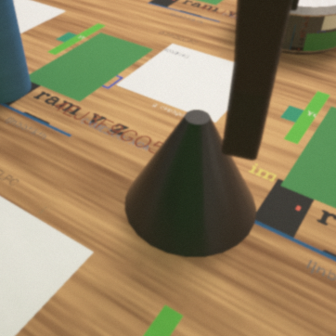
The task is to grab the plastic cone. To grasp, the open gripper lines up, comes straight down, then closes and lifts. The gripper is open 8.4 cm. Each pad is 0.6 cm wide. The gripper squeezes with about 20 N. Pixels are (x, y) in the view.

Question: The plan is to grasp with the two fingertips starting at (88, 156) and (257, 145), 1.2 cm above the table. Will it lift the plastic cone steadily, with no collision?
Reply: No.
